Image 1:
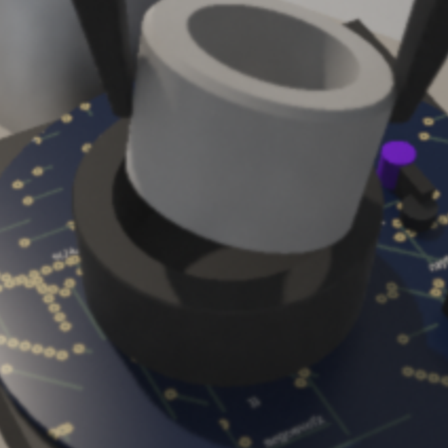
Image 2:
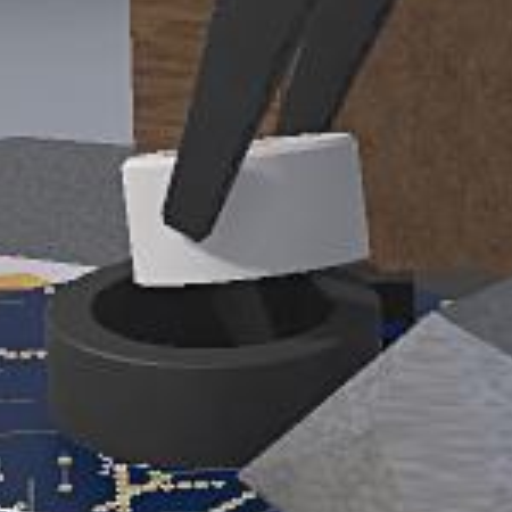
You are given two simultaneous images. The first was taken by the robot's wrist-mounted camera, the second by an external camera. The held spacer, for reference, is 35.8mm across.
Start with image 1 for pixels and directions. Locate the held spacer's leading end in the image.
(242, 184)
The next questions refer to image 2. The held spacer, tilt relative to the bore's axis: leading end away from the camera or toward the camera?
toward
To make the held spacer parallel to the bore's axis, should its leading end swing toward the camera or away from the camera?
away
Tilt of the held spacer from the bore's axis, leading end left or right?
right
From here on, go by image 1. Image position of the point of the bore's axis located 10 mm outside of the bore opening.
(230, 133)
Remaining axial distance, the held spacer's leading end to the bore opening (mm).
6.0 mm
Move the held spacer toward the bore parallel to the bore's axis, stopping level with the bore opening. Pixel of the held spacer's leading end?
(240, 218)
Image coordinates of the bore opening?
(228, 192)
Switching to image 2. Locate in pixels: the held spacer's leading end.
(253, 266)
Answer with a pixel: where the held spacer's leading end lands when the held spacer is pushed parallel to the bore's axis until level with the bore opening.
(253, 304)
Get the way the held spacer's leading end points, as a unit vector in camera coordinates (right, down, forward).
[0.11, 0.99, 0.06]
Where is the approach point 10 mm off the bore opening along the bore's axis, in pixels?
(213, 241)
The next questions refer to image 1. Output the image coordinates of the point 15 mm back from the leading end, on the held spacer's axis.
(268, 74)
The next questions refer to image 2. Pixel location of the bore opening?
(214, 303)
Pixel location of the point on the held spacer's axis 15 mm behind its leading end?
(241, 169)
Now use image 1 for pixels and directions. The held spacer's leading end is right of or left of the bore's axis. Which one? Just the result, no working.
right
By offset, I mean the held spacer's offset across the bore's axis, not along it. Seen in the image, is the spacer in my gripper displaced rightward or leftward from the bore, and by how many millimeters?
Rightward, 2.2 mm
